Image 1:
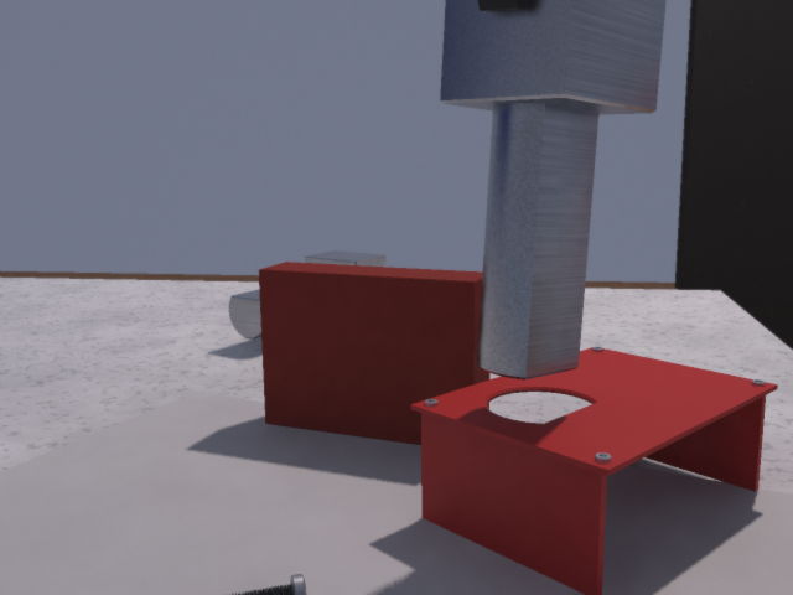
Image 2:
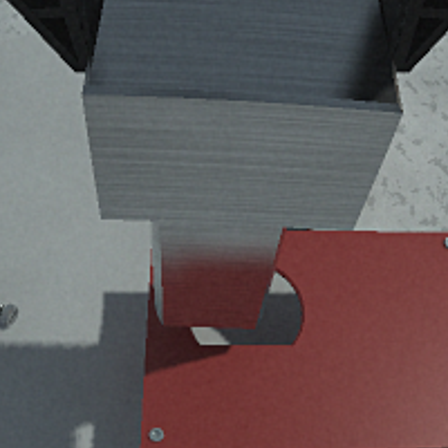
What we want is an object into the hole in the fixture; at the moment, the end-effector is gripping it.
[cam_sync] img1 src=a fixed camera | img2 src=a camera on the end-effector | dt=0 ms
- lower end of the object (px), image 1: (528, 369)
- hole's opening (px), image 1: (541, 403)
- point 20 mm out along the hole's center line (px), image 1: (543, 352)
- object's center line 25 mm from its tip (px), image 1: (533, 300)
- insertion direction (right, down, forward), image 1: [0.01, 0.98, 0.19]
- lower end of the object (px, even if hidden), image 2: (209, 299)
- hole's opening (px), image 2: (245, 311)
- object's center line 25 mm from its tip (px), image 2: (213, 265)
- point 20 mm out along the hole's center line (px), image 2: (246, 287)
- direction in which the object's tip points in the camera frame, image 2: [-0.07, 0.46, 0.89]
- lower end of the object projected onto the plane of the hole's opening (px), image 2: (211, 319)
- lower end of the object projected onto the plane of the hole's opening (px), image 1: (527, 413)

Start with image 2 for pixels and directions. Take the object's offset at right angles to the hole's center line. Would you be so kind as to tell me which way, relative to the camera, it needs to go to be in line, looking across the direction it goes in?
Away from the camera

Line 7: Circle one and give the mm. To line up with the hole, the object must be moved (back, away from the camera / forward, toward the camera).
Back, away from the camera, 2.8 mm

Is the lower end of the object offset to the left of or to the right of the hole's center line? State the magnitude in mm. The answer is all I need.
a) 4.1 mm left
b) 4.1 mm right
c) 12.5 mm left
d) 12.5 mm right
c

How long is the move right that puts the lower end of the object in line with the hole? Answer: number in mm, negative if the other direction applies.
12.5

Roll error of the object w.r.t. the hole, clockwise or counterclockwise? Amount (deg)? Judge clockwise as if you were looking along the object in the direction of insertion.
0°

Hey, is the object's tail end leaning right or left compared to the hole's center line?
right

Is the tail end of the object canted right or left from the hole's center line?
right

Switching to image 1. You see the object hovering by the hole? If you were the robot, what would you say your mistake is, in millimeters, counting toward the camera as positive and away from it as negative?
+11.8 mm

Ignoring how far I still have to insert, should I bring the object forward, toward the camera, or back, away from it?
I should bring it back.

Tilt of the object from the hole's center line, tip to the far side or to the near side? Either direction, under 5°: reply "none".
none

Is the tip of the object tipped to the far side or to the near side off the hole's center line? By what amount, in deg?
4° to the near side

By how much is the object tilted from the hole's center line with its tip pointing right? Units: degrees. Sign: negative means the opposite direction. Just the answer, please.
-3

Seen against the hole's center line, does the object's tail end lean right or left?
right
